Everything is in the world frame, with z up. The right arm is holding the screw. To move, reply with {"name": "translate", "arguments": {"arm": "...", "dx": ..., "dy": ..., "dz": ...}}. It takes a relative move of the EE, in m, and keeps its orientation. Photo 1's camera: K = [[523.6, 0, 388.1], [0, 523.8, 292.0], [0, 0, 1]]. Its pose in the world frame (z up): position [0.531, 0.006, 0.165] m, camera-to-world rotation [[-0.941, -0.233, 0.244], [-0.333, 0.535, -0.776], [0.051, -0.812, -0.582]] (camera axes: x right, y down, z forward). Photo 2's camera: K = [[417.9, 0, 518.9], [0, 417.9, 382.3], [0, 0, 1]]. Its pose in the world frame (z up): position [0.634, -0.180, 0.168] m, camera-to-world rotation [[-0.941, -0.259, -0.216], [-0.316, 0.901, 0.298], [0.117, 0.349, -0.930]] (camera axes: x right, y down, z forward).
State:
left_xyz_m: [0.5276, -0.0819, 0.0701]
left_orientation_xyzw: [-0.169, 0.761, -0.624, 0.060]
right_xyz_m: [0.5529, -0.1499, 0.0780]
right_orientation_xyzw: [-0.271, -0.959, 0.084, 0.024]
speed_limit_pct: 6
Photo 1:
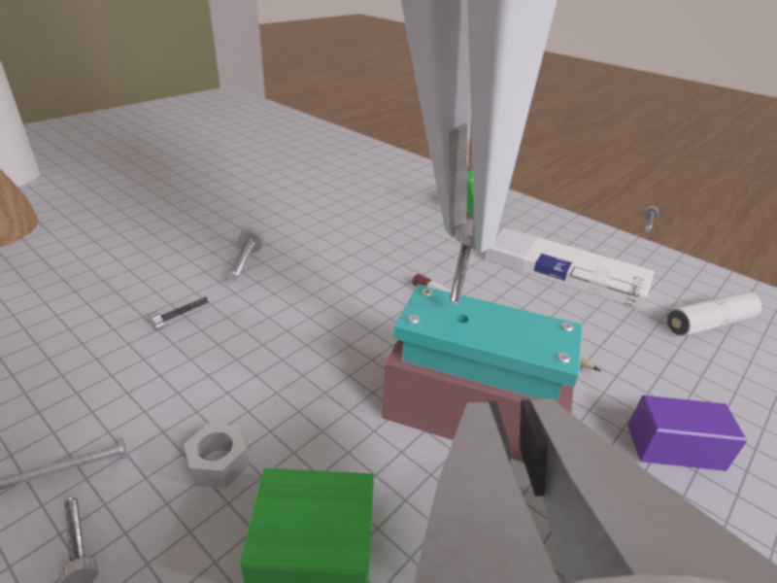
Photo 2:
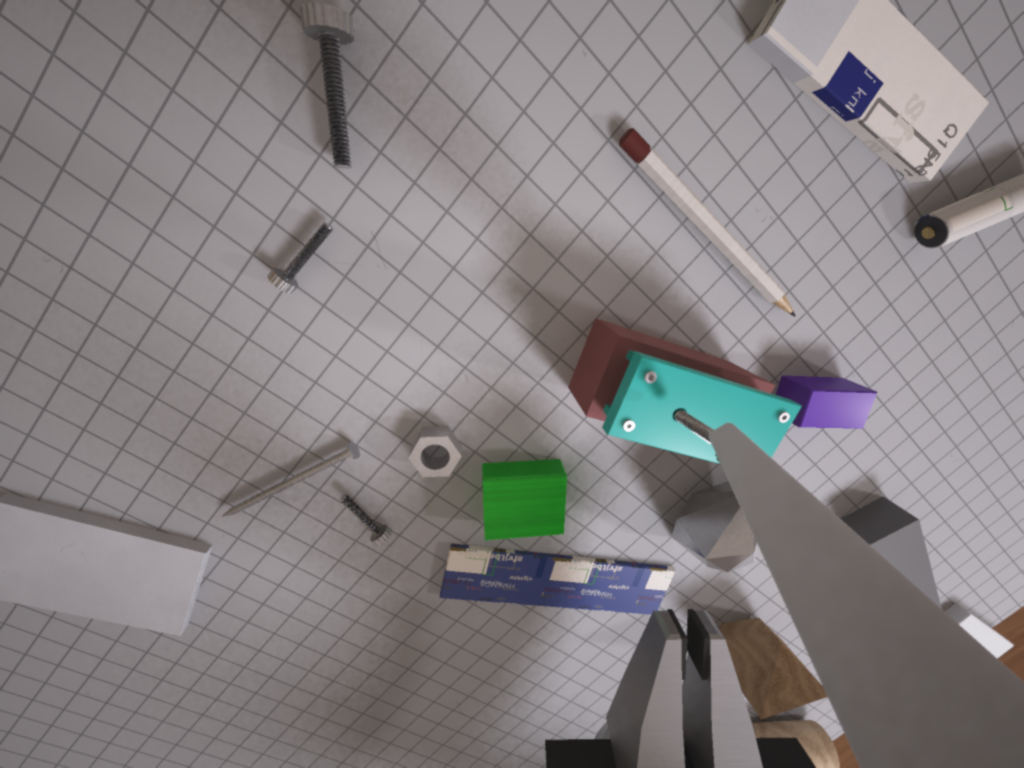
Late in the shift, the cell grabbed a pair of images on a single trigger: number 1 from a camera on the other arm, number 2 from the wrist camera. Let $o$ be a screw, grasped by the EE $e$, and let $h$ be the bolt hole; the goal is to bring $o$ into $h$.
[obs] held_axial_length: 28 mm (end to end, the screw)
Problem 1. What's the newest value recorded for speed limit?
6%
